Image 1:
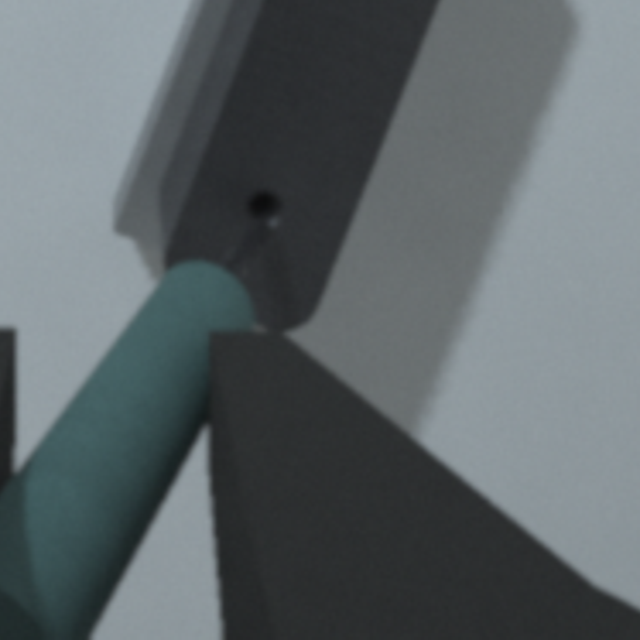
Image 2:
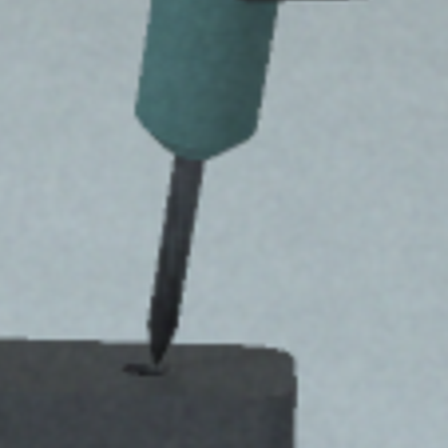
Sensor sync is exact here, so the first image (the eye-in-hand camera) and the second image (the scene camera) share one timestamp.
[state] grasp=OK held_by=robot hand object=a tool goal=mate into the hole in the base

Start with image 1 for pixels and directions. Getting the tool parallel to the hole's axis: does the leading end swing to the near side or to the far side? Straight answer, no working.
near side
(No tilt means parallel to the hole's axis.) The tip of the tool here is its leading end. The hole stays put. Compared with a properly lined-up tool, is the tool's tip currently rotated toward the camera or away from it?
The tip is rotated 6° away from the camera.
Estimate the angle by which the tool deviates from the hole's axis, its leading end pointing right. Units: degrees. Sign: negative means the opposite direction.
20
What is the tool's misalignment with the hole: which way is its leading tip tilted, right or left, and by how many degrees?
Right, 20 degrees
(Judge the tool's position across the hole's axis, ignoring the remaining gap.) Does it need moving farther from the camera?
No.
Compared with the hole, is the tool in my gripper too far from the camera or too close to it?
It's too far from the camera.
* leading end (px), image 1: (266,217)
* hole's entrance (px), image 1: (264,209)
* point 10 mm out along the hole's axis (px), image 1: (277,257)
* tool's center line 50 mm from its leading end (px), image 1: (49,554)
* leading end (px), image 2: (155,365)
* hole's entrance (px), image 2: (147,369)
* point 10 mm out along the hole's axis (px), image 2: (150,228)
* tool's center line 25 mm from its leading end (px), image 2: (207,48)
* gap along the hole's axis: 0 mm
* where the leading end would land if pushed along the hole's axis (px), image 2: (155,368)
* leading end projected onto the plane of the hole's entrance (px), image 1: (265,216)
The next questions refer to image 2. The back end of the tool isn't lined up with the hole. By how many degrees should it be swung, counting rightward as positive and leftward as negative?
-7°
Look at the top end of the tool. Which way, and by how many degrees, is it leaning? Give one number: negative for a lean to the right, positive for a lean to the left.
-7°
